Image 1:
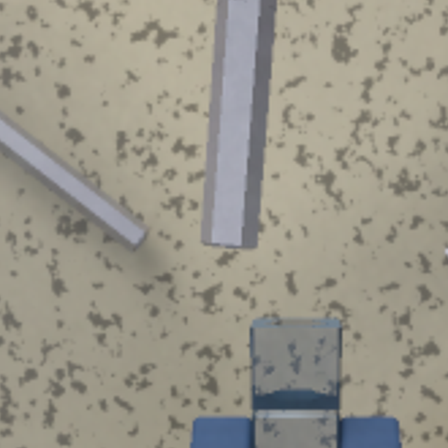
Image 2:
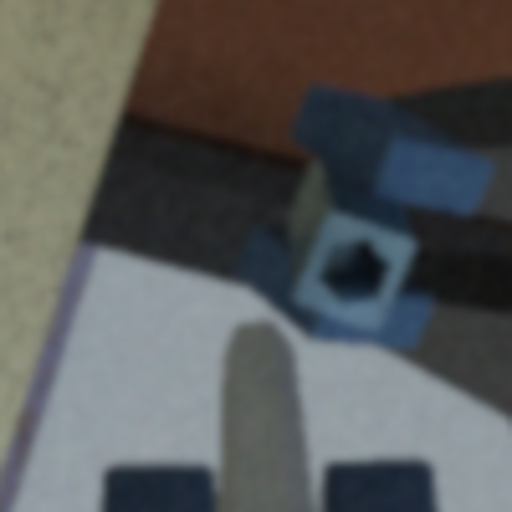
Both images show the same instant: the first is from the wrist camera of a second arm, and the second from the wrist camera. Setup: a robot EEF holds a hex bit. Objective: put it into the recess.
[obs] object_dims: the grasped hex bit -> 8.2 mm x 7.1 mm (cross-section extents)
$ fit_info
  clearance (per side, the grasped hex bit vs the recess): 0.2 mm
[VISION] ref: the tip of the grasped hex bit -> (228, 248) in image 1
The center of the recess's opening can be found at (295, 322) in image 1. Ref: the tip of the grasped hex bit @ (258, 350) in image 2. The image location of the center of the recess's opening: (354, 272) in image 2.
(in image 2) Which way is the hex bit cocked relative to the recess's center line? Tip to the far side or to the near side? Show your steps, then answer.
If it were straight, the hex bit would be seen about 21° from end-on
It's seen about 15° from end-on
Its tail end leans 21 - 15 = 6° to the near side, so its tip points to the far side
Answer: Far side

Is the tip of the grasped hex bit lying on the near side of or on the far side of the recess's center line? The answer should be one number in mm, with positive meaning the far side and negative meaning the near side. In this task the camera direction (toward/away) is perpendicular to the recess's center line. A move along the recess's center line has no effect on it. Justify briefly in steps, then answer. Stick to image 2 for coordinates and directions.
Image 2: tip at (258, 350), recess at (354, 272)
Image 1: tip at (228, 248), recess at (295, 322)
Let g be the gap along the axis, d the offset away from image 2's camera, and s the offset to the right in image 2
s ≈ -11.8 mm
In image 2 it looks 6.5 mm out along the axis: 0.31 g + 0.94 d + 0.09 s = 6.5
In image 1 it looks 10.5 mm out along the axis: 0.99 g - 0.05 d - 0.1 s = 10.5
Solving: g = 9.7 mm, d = 4.9 mm
Answer: 4.9
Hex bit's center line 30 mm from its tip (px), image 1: (245, 24)
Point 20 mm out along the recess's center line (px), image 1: (295, 168)
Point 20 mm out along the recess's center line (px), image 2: (365, 331)
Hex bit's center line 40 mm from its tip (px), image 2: (264, 470)
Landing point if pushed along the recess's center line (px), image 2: (257, 321)
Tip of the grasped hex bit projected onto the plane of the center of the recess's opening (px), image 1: (229, 316)

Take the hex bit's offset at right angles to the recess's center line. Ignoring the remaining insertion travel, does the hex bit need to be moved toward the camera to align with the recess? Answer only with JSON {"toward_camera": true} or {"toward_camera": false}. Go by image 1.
{"toward_camera": true}

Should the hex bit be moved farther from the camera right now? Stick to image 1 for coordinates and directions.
No

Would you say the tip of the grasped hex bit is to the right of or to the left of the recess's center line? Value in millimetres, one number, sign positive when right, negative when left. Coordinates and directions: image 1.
-9.3
